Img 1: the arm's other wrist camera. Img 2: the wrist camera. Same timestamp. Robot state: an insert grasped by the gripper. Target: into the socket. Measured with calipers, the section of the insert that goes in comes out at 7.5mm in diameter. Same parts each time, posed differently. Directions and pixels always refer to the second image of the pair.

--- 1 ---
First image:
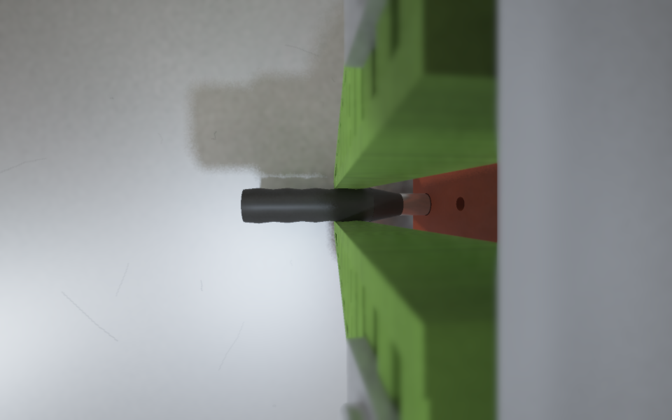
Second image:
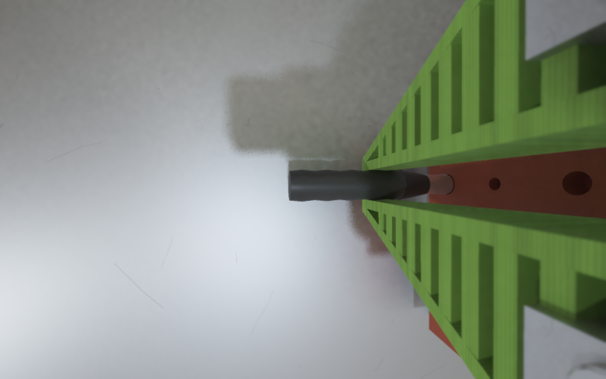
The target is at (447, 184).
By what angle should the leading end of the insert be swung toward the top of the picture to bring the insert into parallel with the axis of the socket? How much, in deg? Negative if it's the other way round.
0

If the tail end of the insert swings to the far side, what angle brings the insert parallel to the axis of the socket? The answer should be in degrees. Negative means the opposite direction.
0

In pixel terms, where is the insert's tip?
(446, 184)

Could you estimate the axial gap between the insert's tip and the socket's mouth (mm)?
0 mm

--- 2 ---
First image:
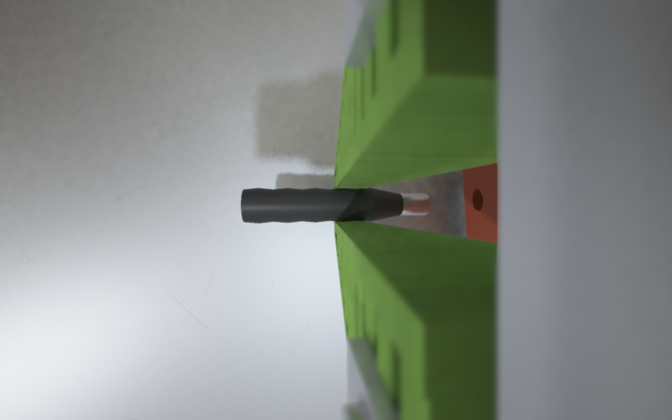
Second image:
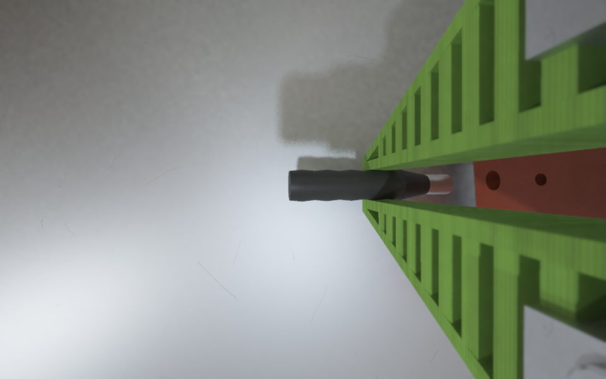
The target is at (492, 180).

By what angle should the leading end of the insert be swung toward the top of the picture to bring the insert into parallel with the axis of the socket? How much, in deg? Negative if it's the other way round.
4

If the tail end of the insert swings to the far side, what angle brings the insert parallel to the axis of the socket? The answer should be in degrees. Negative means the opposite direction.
10

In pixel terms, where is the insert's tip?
(446, 184)

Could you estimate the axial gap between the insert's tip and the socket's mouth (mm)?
19 mm

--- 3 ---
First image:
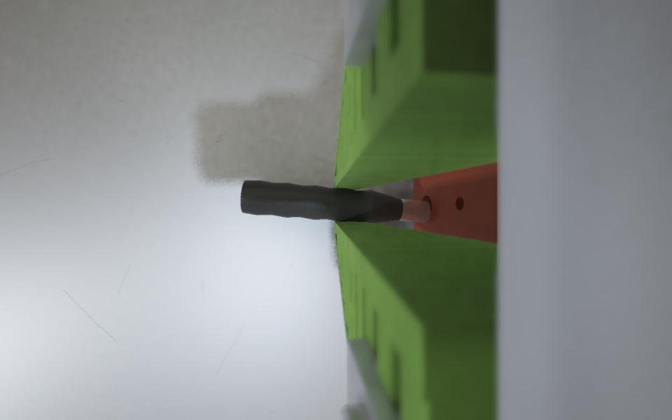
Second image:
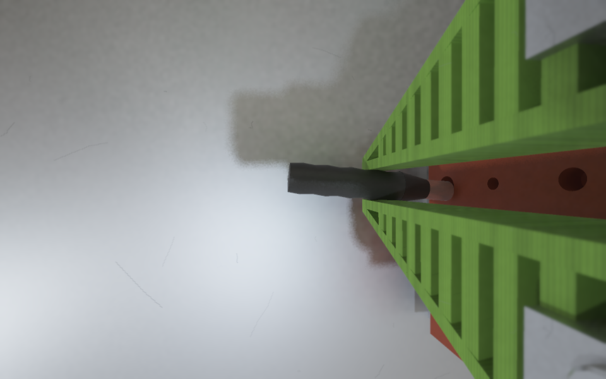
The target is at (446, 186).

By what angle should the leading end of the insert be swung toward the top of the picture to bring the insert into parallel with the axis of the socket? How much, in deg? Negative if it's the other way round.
4

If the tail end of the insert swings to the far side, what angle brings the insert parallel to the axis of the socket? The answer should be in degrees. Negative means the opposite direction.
-1

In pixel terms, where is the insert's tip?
(447, 191)

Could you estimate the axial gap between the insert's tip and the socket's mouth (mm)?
1 mm

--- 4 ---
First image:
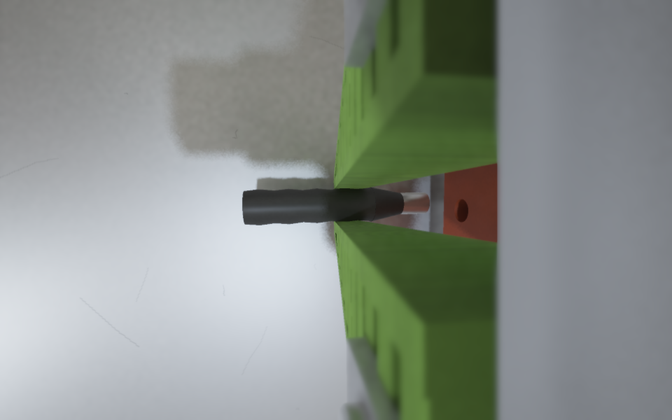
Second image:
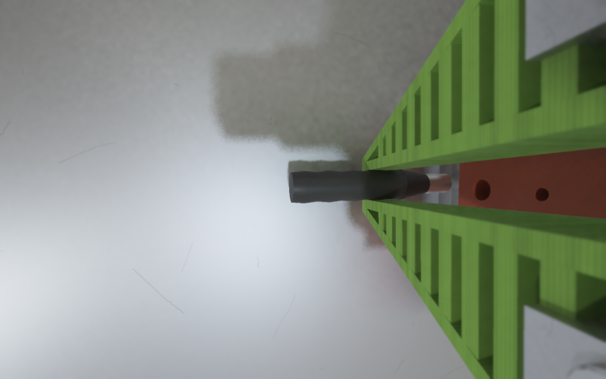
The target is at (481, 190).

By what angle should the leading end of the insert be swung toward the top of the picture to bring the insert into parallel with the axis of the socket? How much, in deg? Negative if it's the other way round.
-1

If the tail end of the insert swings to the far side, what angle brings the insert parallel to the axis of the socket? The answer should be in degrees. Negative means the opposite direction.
2

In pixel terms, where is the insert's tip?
(444, 183)

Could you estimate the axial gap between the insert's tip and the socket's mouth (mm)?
10 mm

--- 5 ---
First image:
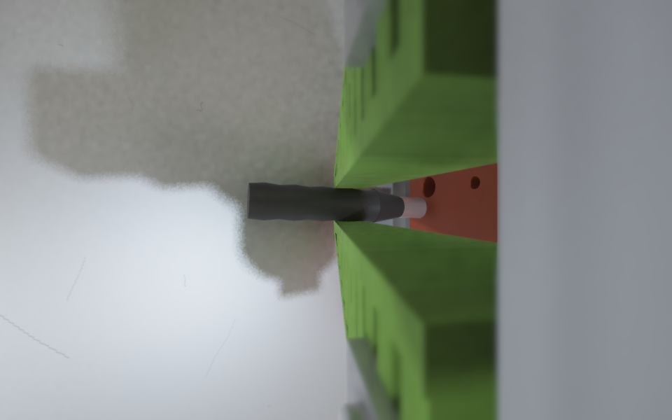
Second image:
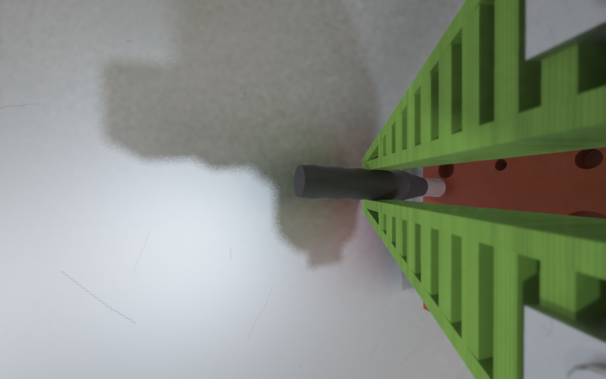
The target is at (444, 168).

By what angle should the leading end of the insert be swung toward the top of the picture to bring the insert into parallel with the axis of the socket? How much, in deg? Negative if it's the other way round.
3

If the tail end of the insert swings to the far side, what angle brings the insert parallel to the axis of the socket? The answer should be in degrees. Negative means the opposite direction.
-2

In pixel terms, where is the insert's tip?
(438, 187)

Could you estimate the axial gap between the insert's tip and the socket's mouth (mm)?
3 mm

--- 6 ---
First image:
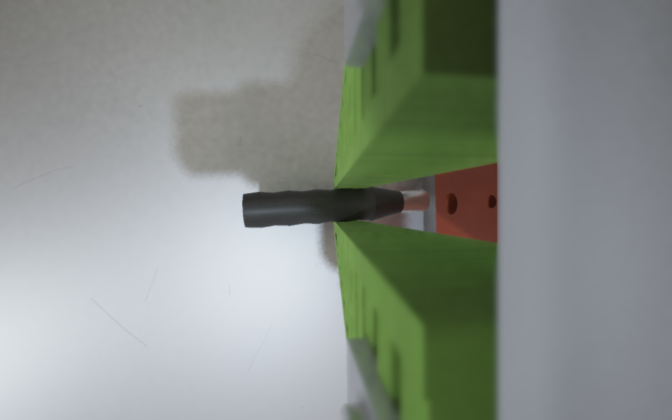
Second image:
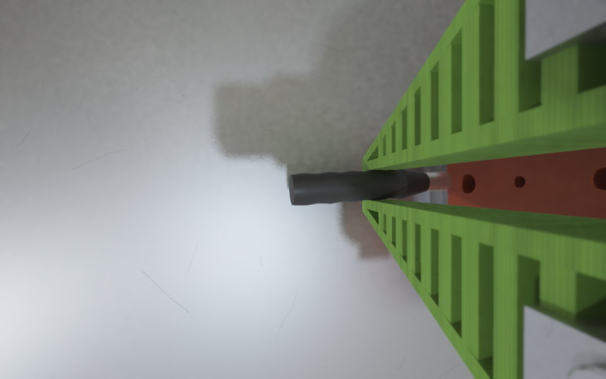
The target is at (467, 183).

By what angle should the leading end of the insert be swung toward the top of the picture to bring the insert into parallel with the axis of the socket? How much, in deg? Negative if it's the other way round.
-2

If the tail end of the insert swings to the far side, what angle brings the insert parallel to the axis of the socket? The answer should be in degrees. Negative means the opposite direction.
2

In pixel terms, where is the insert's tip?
(444, 180)

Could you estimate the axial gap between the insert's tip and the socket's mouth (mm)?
10 mm
